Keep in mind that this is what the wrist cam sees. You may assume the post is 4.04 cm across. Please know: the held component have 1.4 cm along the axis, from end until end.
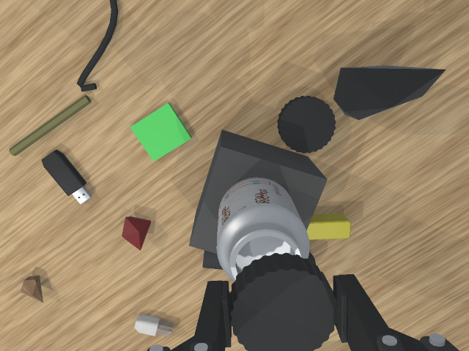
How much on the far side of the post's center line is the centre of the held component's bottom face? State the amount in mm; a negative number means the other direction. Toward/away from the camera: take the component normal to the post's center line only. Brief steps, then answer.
Leading end at (279, 297), post at (266, 263)
Gap along the axis ≈ 33.3 mm
Pushed straight on, it lands at (271, 262)
Its miss has a component of 0.1 px closer to the camera
Scale that way ≈ 1.64 px/mm
Offset = 0.1 / 1.64 = 0.1 mm
So: -0.1

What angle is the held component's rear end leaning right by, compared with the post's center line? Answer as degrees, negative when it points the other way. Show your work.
Leading end at (279, 297)
10 mm back along its center line: (283, 311)
If it were straight, that would be at (282, 310)
The difference has a component of 0.9 px right
At about 2.29 px/mm, that's 0.9 / 2.29 = 0.4 mm
Its rear end leans asin(0.4 / 10) = 2° that way, so its leading end points left
So: 2

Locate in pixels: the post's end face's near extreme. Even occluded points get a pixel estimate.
(259, 232)

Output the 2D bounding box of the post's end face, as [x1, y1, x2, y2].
[230, 231, 301, 294]

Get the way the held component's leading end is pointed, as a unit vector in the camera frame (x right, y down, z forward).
[-0.04, -0.30, 0.95]

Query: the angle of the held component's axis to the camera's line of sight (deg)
35
